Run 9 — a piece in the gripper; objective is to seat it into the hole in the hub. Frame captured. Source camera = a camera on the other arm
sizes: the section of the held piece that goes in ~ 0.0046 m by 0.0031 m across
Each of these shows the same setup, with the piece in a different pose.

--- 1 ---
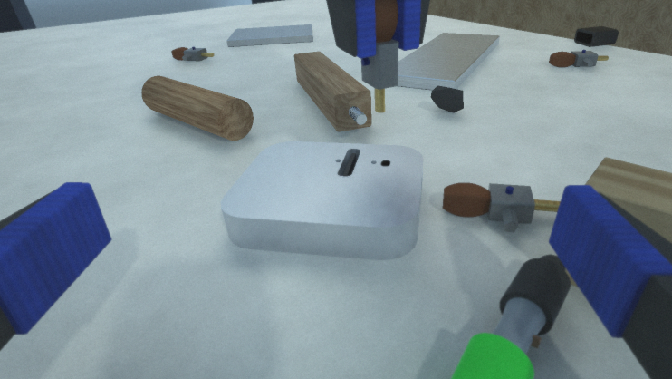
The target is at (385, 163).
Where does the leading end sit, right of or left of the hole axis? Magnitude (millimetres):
left, 2 mm
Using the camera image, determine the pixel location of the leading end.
(380, 111)

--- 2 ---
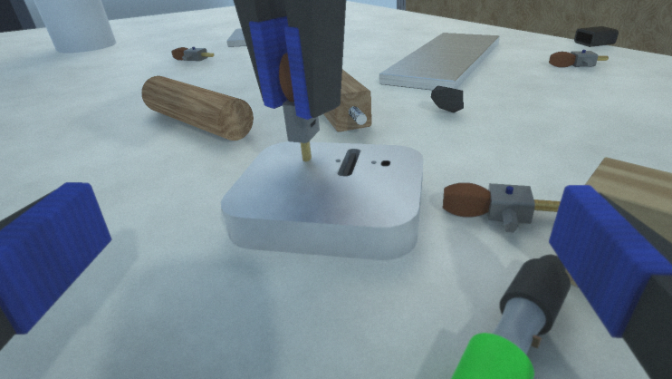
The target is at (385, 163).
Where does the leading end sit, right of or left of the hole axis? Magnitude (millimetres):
left, 31 mm
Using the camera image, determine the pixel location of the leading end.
(307, 159)

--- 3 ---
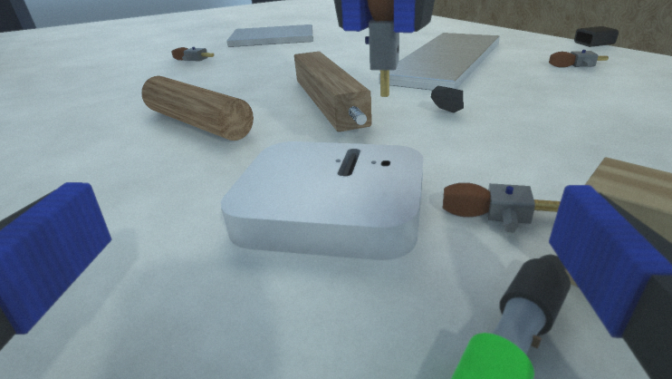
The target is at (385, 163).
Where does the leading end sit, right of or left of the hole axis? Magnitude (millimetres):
0 mm
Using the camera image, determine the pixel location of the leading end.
(385, 95)
